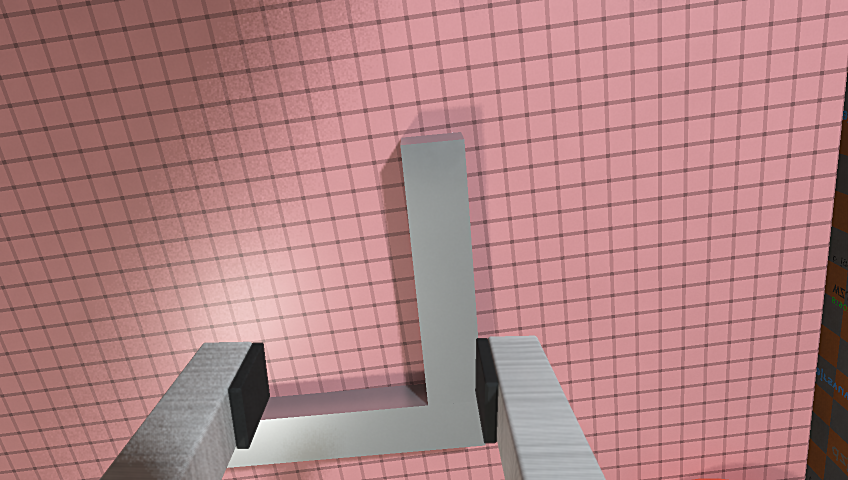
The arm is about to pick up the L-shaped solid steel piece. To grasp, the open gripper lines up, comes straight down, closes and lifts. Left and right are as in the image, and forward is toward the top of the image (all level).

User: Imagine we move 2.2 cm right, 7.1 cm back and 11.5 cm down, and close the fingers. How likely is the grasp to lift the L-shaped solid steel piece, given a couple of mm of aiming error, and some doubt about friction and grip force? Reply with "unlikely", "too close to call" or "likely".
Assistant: too close to call

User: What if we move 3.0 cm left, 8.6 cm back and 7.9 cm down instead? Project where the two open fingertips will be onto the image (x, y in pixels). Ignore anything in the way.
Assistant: (257, 452) and (368, 450)

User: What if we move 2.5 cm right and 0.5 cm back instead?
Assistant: (389, 387) and (593, 382)
